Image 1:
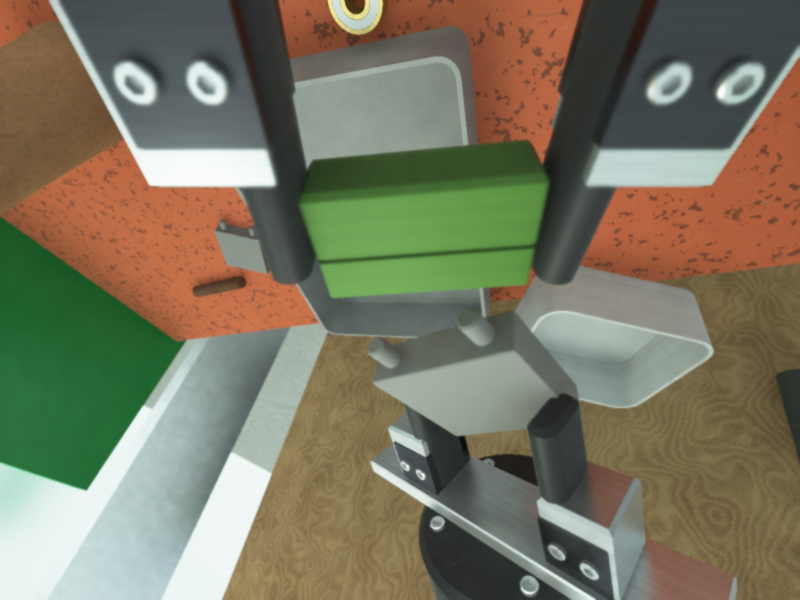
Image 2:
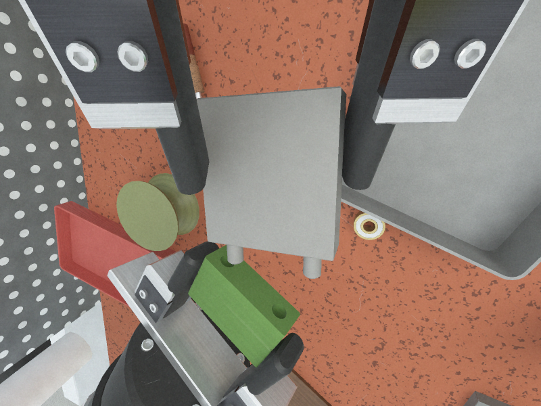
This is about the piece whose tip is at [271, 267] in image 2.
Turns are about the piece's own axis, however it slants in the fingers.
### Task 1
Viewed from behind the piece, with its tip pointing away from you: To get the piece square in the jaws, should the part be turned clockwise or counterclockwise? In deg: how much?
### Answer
Counterclockwise, 24 degrees
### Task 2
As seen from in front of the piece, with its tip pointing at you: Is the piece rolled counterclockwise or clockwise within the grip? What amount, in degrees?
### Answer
Counterclockwise, 24 degrees
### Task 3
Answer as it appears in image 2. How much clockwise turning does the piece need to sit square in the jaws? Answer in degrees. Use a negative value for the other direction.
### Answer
-24
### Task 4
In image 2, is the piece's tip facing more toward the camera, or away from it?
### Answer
Away
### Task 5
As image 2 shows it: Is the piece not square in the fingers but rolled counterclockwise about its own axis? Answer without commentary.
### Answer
No
